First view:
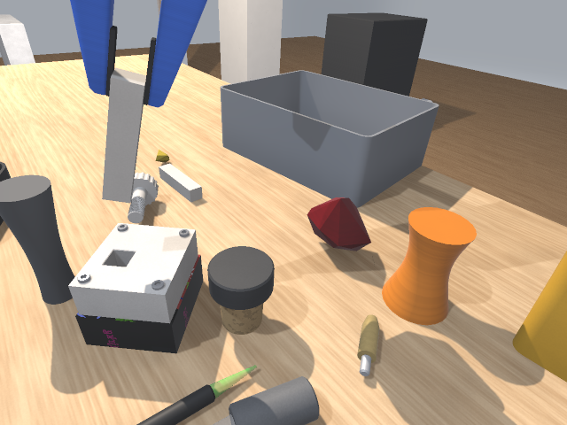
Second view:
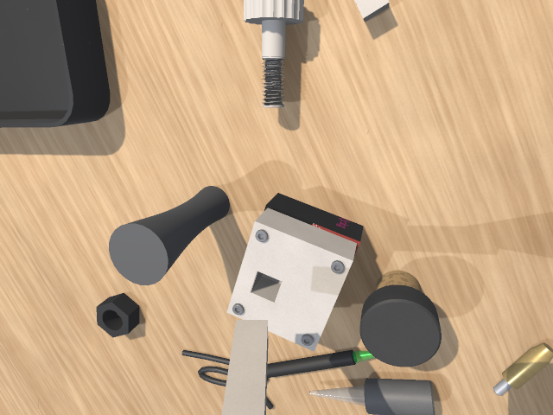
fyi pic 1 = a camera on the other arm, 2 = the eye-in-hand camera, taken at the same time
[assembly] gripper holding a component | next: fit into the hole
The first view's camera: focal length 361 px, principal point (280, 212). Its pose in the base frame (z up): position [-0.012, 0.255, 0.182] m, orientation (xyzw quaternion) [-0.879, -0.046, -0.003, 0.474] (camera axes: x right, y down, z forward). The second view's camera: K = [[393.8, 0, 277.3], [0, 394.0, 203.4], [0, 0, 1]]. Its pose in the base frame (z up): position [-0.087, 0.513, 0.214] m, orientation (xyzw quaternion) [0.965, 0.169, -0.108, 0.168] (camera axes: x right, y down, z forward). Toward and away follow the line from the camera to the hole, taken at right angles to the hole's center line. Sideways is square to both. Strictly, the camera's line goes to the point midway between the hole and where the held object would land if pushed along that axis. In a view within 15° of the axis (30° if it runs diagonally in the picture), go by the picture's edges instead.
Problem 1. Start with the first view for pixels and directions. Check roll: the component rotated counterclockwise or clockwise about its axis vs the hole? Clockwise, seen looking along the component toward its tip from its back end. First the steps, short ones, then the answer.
Across its tip, its midline runs from (104, 191) to (131, 195)
Matched to the hole, that would run from (105, 189) to (130, 197)
So it's rolled about 17° counterclockwise
=> Counterclockwise
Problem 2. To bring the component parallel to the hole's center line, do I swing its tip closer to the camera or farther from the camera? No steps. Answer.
Closer
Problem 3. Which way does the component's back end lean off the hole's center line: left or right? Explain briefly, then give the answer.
Tip at (118, 193)
50 mm back along its center line: (127, 100)
If it were straight, that would be at (94, 93)
The difference has a component of 29.7 px right
At about 2.51 px/mm, that's 29.7 / 2.51 = 11.8 mm
Its back end leans asin(11.8 / 50) = 14° that way, so its tip points left
=> Right
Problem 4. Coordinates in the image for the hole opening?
(119, 257)
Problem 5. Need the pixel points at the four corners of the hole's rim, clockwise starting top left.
(113, 249), (135, 251), (125, 266), (102, 264)
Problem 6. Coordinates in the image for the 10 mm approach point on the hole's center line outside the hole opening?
(115, 243)
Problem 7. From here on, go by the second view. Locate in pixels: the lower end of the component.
(252, 332)
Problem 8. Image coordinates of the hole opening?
(265, 287)
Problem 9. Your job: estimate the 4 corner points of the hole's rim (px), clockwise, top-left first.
(257, 271), (281, 282), (274, 303), (250, 292)
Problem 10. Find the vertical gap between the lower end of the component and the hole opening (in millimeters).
39.7
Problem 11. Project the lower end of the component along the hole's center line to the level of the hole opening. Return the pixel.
(278, 285)
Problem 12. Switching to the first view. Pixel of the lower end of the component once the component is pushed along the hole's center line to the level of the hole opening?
(132, 254)
